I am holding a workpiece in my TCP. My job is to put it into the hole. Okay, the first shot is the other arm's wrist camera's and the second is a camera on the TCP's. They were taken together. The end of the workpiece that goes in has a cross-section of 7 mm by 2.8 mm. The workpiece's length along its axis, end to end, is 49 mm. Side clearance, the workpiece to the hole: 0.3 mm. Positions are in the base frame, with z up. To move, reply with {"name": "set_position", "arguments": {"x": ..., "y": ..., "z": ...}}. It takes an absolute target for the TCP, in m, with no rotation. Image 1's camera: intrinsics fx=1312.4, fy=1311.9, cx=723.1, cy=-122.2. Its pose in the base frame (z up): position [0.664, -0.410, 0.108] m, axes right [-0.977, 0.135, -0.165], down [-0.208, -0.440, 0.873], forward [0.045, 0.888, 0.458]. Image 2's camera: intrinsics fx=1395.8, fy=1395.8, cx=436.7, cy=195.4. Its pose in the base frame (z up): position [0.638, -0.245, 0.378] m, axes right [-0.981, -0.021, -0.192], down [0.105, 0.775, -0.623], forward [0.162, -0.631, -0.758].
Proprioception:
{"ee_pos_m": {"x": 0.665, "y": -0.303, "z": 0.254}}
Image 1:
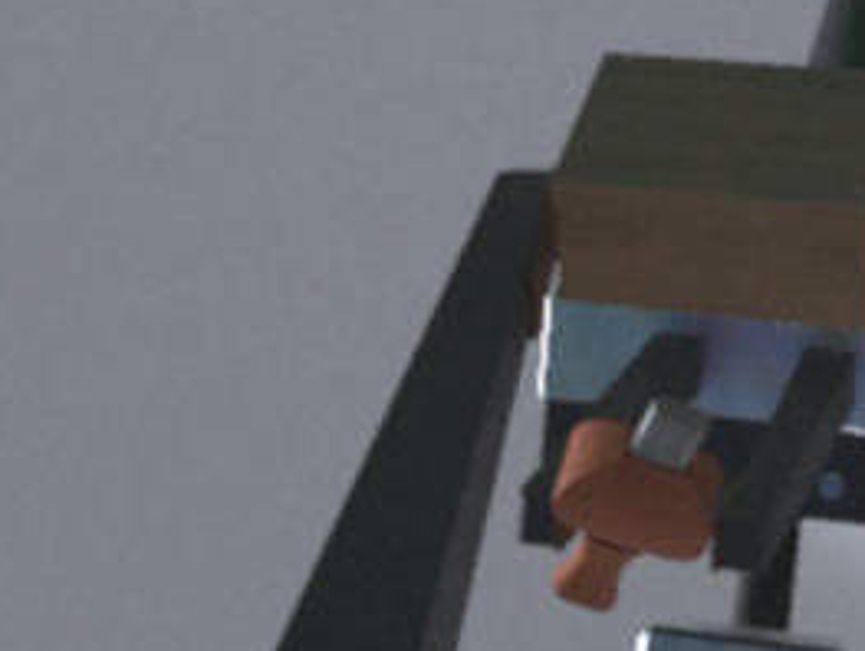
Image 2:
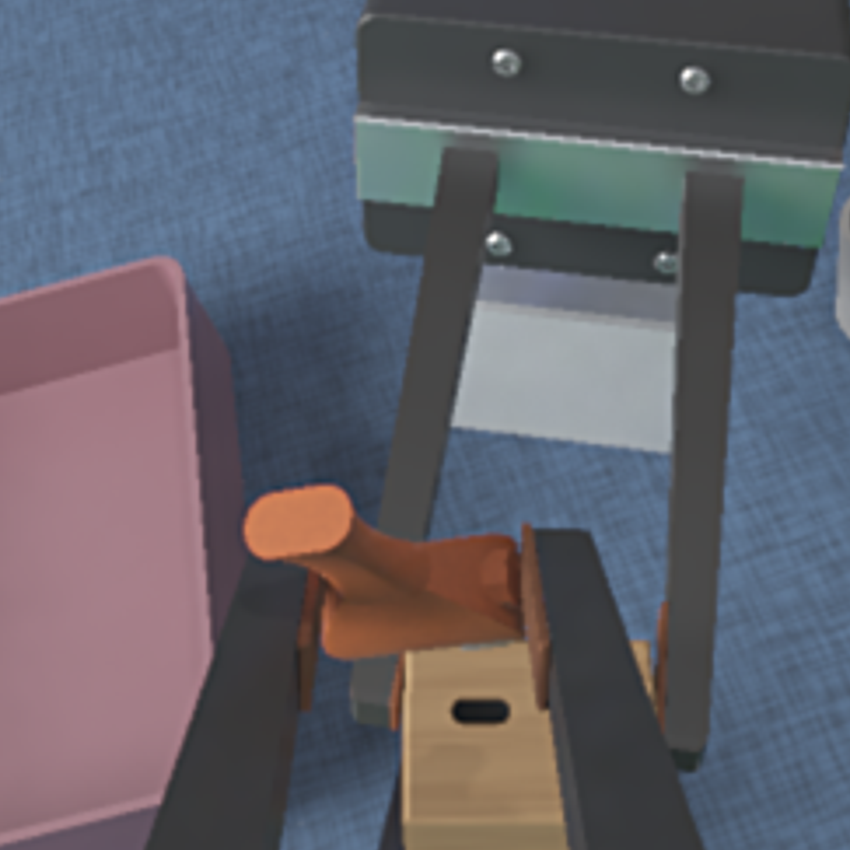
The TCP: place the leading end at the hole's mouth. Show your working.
Now at {"x": 0.665, "y": -0.303, "z": 0.254}
Move by {"x": 0.005, "y": 0.000, "z": -0.023}
x: 0.665 + 0.005 = 0.670
y: -0.303 + 0.000 = -0.303
z: 0.254 - 0.023 = 0.231
Answer: {"name": "set_position", "arguments": {"x": 0.670, "y": -0.303, "z": 0.231}}
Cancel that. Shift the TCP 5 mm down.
{"name": "set_position", "arguments": {"x": 0.665, "y": -0.303, "z": 0.249}}
